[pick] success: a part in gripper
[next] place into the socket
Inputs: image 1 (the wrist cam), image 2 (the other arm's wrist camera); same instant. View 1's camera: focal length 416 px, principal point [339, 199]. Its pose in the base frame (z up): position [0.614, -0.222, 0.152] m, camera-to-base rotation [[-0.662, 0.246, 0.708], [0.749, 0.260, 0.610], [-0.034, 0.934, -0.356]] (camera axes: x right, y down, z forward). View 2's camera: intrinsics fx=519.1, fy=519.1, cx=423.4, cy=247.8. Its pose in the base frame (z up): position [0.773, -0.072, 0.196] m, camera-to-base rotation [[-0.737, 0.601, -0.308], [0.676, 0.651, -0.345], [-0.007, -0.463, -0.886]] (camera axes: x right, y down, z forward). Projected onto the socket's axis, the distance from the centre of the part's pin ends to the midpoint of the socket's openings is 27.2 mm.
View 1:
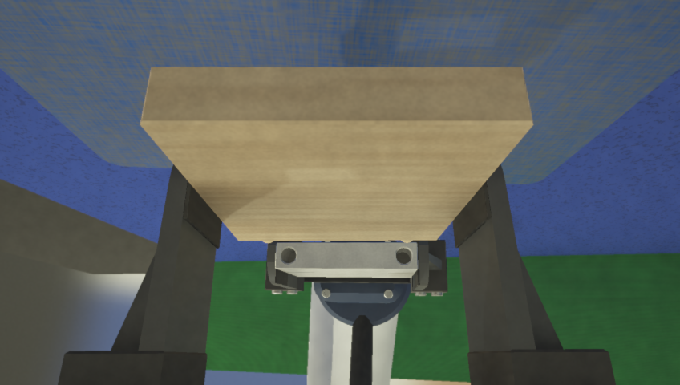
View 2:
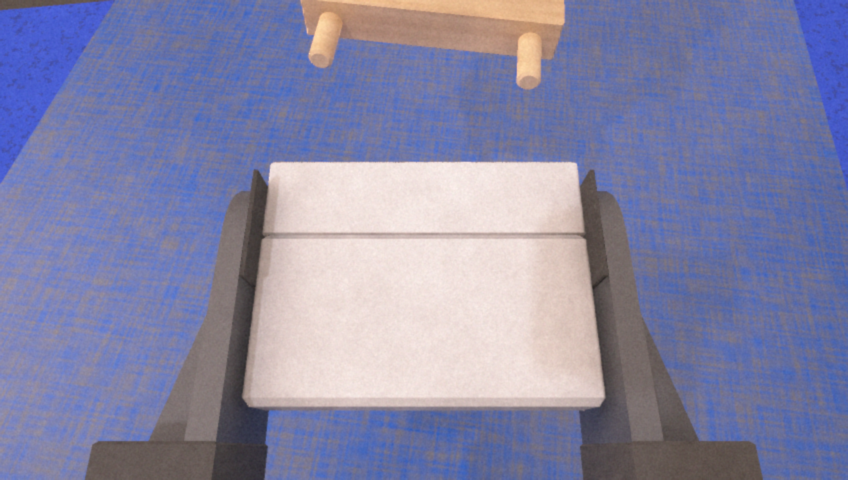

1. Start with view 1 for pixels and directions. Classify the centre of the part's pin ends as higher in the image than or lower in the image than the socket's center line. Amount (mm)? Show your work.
Tip at [337, 235], socket at [345, 255]
Gap along the axis ≈ 27.2 mm
Pushed straight in, it lands at [345, 247]
Its miss has a component of 7.9 px toward the top of the picture
Scale that way ≈ 2.55 px/mm
Offset = 7.9 / 2.55 = 3.1 mm
Answer: higher, 3.1 mm
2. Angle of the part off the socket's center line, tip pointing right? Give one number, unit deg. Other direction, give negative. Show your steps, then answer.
Tip at [337, 235]
50 mm back along its center line: [337, 173]
If it were straight, that would be at [311, 196]
The difference has a component of 25.5 px right
At about 4.58 px/mm, that's 25.5 / 4.58 = 5.6 mm
Its tail end leans asin(5.6 / 50) = 6° that way, so its tip points left
Answer: -6
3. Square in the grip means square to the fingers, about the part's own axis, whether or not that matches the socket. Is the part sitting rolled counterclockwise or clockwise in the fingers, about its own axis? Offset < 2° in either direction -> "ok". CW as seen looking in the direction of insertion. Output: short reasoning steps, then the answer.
Across its tip, its midline runs from [261, 236] to [413, 235]
Square in the fingers, that would run from [261, 236] to [413, 235]
So it's rolled about 0°
Answer: ok
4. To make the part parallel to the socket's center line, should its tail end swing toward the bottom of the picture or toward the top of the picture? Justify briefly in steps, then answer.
Tip at [337, 235]
50 mm back along its center line: [337, 173]
If it were straight, that would be at [311, 196]
The difference has a component of 23.4 px toward the top of the picture
At about 4.43 px/mm, that's 23.4 / 4.43 = 5.3 mm
Its tail end leans asin(5.3 / 50) = 6° that way, so its tip points toward the bottom of the picture
Answer: down
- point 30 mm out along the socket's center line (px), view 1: [336, 244]
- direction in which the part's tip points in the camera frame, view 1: [-0.01, 0.36, 0.93]
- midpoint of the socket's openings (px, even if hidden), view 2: [423, 175]
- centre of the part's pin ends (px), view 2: [423, 71]
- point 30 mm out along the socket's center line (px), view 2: [423, 51]
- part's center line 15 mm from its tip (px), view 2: [431, 24]
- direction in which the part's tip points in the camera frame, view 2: [-0.11, 0.88, -0.46]
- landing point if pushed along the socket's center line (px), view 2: [423, 183]
